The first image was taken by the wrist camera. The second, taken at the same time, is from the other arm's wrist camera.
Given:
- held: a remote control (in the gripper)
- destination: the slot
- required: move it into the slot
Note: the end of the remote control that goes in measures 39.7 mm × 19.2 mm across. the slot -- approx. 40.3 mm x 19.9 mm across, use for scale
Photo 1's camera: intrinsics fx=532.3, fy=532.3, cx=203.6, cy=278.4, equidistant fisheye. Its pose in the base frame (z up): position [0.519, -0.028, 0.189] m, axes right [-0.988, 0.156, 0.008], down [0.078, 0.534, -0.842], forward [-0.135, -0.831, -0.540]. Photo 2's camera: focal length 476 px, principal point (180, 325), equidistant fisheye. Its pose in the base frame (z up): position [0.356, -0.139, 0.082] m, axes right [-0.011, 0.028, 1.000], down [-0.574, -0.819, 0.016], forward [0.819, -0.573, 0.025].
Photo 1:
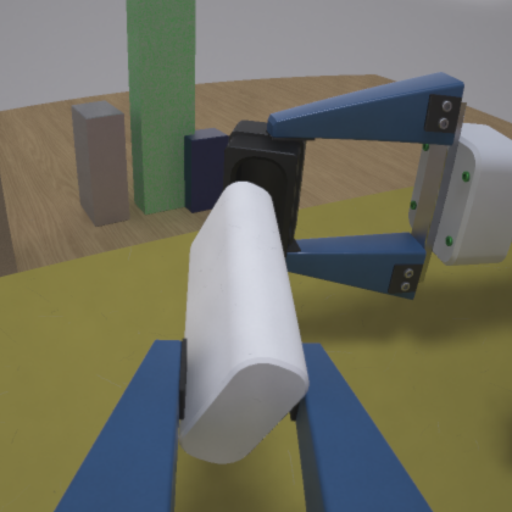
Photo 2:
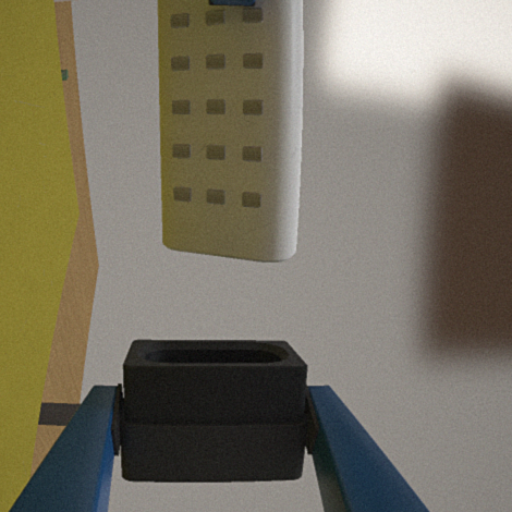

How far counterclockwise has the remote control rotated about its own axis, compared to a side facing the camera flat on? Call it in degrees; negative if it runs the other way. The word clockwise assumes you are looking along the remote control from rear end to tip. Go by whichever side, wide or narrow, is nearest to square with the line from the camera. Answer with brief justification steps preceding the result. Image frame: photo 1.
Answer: Across its tip, its midline runs from (209, 218) to (250, 237)
Square to the camera, that would run from (206, 229) to (253, 226)
So it's rolled about 32° clockwise
Answer: -32
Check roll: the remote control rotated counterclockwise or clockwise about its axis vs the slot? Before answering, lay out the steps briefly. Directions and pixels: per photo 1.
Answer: Across its tip, its midline runs from (209, 218) to (250, 237)
Matched to the slot, that would run from (206, 227) to (253, 228)
So it's rolled about 26° clockwise
Answer: Clockwise
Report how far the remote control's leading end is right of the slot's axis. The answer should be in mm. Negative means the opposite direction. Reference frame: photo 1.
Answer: -6.4
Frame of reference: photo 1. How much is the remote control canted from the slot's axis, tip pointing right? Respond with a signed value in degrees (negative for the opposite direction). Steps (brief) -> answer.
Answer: Tip at (230, 227)
50 mm back along its center line: (235, 312)
If it were straight, that would be at (195, 305)
The difference has a component of 39.1 px right
At about 3.43 px/mm, that's 39.1 / 3.43 = 11.4 mm
Its rear end leans asin(11.4 / 50) = 13° that way, so its tip points left
Answer: -13
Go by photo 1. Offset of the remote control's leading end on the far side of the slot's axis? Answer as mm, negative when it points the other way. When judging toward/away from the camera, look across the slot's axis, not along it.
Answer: -2.5
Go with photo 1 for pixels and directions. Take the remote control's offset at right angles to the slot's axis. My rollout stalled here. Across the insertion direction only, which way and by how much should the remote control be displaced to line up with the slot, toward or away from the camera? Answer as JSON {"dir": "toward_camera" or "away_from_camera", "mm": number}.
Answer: {"dir": "away_from_camera", "mm": 2.5}
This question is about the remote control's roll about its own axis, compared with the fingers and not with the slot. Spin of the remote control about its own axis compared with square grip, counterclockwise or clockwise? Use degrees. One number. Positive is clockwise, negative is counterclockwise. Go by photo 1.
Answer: 26
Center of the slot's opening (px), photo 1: (256, 206)
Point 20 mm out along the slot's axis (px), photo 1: (248, 227)
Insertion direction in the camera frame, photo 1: [0.24, -0.53, 0.81]
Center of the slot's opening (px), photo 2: (213, 351)
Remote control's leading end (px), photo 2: (228, 248)
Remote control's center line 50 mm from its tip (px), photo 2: (229, 75)
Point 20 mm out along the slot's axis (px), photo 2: (214, 283)
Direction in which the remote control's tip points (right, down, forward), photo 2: [0.01, 0.90, 0.43]
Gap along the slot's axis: 29.9 mm
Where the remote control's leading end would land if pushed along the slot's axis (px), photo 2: (225, 347)
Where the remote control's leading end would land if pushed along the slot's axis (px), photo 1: (244, 195)
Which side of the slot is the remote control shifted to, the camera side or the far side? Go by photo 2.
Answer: The far side, 5.8 mm.
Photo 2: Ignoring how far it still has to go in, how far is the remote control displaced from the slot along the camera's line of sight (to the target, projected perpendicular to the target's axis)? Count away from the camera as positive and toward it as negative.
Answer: +5.8 mm
